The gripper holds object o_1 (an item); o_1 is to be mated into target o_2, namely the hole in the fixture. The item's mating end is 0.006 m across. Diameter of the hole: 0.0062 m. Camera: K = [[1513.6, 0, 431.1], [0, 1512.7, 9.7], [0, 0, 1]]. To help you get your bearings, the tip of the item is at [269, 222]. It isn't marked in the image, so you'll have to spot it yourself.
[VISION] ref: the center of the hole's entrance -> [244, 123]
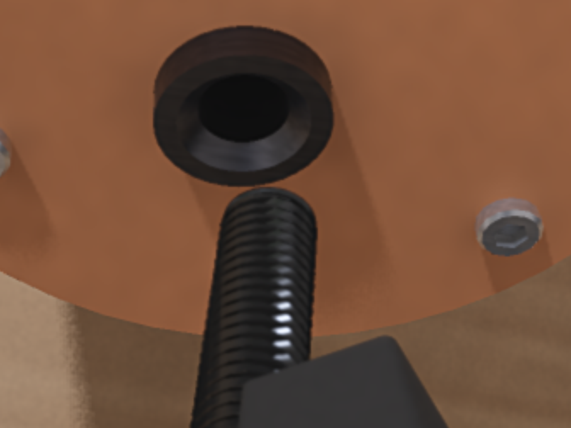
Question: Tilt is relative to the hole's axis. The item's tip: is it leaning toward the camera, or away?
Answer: away

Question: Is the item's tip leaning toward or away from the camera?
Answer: It's leaning away from the camera.

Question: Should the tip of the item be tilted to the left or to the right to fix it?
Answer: The tip should be tilted to the left.

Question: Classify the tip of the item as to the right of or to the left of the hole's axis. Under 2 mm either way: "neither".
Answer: neither

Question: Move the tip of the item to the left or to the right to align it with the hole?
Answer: left

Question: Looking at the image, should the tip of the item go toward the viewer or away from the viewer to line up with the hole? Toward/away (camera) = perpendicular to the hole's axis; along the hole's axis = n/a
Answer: away

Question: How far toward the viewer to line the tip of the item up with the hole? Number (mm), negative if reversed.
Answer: -2

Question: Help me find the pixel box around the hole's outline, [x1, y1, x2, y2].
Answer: [197, 88, 290, 156]

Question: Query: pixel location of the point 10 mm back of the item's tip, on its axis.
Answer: [257, 338]

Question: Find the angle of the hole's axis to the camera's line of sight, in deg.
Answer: 43 degrees

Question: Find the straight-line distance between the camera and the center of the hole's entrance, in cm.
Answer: 10.3 cm

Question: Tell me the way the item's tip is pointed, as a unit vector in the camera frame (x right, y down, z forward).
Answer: [-0.02, -0.51, 0.86]

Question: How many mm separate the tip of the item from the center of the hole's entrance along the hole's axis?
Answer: 12 mm

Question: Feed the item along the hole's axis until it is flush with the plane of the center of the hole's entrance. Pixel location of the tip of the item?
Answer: [264, 94]

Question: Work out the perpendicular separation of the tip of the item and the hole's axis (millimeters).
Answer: 3 mm
